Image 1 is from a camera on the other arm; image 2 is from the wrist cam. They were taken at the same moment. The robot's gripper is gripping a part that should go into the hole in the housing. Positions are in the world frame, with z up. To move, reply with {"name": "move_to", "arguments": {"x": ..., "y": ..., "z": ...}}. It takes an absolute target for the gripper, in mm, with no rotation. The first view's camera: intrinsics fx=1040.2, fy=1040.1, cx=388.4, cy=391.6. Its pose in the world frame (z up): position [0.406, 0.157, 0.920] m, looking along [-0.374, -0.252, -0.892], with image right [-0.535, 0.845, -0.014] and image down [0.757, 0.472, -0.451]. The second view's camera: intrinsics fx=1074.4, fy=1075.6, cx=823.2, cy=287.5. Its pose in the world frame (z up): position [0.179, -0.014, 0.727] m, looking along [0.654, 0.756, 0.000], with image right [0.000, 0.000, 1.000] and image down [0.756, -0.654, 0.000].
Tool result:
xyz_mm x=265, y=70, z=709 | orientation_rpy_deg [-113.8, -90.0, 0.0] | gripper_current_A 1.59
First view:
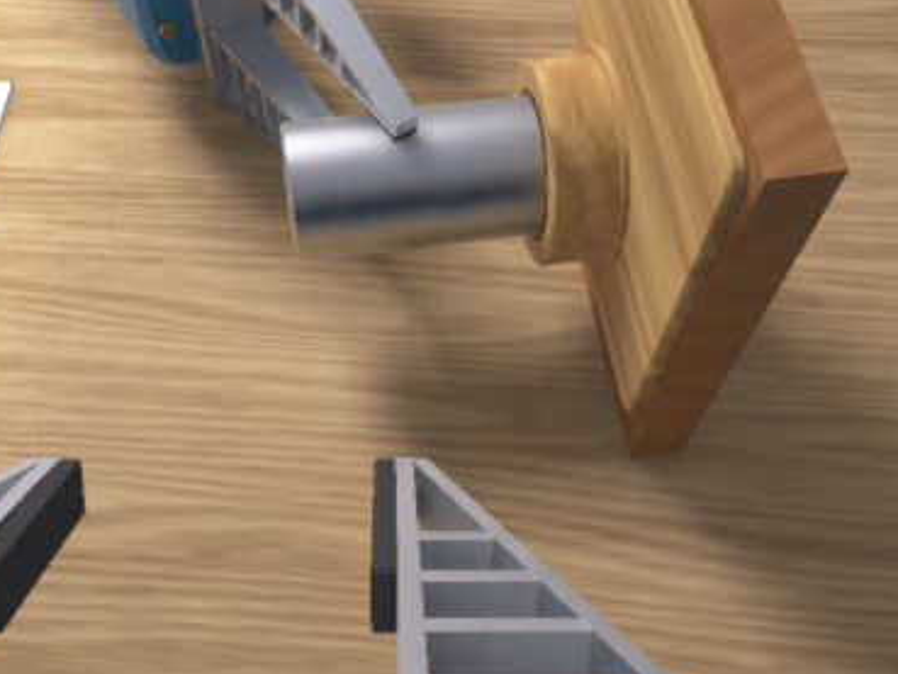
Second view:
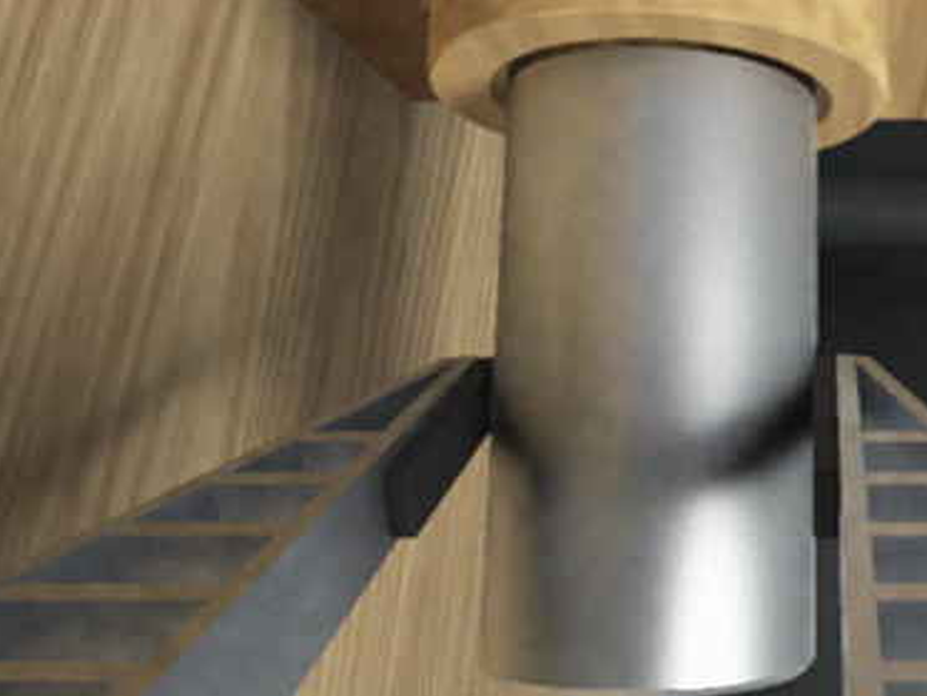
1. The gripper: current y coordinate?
70 mm

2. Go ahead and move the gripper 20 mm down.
{"name": "move_to", "arguments": {"x": 265, "y": 70, "z": 689}}

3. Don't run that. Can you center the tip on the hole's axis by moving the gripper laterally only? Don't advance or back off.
{"name": "move_to", "arguments": {"x": 265, "y": 70, "z": 709}}
